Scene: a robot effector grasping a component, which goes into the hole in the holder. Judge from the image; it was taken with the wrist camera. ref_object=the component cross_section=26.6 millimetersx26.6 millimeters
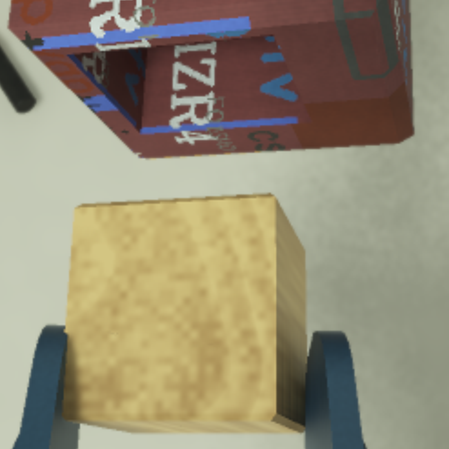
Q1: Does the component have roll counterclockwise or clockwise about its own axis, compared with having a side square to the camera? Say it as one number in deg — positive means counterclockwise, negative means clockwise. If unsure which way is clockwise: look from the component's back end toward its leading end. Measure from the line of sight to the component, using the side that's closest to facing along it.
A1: 15
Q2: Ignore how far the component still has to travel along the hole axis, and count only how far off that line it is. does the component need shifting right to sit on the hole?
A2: no
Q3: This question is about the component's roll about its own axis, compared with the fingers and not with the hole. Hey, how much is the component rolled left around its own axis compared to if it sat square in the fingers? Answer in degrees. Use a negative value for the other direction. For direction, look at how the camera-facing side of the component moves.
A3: 15
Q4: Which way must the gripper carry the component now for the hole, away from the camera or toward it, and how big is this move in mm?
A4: Toward the camera, 2.0 mm.
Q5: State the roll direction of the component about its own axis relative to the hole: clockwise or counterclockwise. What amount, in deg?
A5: 2° clockwise
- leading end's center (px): [198, 226]
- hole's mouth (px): [198, 90]
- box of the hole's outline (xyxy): [66, 34, 312, 134]
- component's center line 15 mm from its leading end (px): [196, 331]
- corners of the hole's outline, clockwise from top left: [66, 54], [273, 34], [312, 122], [140, 134]
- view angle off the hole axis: 65°
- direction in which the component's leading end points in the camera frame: [0.01, -0.95, 0.32]
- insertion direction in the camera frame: [0.04, -0.95, 0.32]
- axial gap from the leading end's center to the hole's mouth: 20.0 mm
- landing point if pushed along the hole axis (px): [205, 96]
